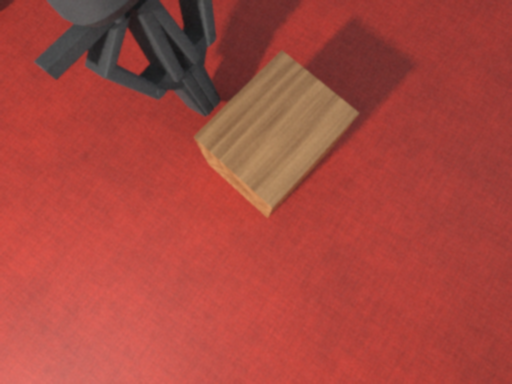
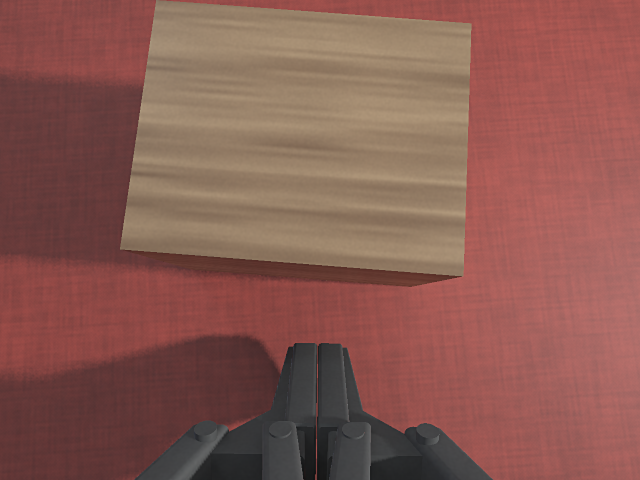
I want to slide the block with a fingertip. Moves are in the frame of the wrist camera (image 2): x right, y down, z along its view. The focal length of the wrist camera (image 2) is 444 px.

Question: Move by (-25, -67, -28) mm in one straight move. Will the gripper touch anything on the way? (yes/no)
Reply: yes

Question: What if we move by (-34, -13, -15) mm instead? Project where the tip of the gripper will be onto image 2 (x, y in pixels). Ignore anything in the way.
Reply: (186, 346)
